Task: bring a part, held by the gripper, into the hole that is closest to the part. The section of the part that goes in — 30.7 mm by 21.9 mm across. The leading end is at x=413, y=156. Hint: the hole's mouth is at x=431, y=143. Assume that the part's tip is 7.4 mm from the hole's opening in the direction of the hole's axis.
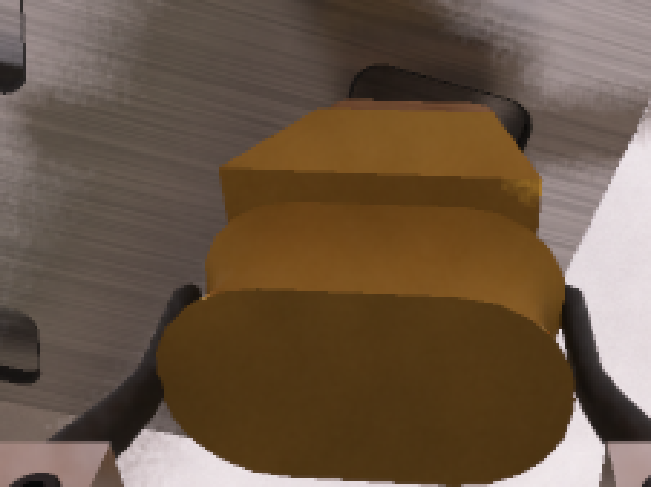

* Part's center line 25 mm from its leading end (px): x=398, y=225
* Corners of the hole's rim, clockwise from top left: x=360, y=62, x=535, y=110, x=494, y=214, x=334, y=174
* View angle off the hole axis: 30 degrees
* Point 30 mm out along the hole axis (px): x=426, y=236
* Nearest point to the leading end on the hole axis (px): x=430, y=163
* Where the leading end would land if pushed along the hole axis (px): x=415, y=135
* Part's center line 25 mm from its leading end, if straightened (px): x=406, y=236

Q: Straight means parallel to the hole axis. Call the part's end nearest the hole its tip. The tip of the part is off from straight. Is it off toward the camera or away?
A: away

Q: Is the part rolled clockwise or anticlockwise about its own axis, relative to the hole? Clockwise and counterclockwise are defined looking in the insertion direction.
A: Anticlockwise

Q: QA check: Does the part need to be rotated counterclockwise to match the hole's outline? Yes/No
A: No

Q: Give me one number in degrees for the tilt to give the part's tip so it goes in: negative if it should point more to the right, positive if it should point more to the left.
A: +3°

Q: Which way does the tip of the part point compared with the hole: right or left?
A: Right
